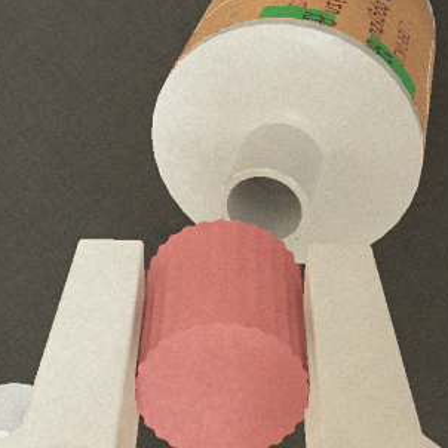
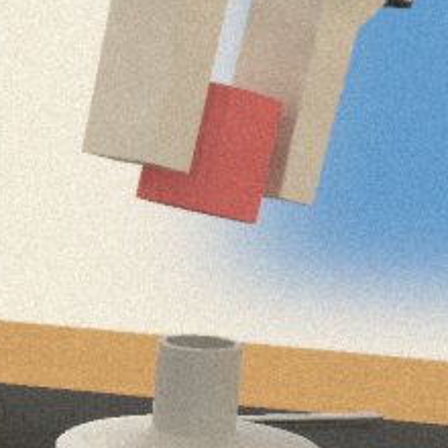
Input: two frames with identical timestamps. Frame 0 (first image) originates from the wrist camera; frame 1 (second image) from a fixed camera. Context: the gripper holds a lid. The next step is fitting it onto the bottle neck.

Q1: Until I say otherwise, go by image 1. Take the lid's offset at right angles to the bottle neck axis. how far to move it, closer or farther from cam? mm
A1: farther, 2.0 mm
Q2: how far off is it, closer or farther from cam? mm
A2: closer, 2.0 mm
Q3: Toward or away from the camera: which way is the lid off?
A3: Toward the camera
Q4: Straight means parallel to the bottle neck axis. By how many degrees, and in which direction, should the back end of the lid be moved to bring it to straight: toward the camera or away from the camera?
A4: 3.2°, away from the camera
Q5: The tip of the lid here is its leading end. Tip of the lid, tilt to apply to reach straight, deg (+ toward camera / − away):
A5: 3.2°
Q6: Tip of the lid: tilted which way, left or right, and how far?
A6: 11.1° to the left
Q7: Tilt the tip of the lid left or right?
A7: Right
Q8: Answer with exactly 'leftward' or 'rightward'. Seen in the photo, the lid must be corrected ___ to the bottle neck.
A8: rightward
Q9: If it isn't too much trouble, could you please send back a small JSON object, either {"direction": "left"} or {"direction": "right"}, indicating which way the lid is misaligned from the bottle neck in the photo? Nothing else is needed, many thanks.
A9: {"direction": "left"}
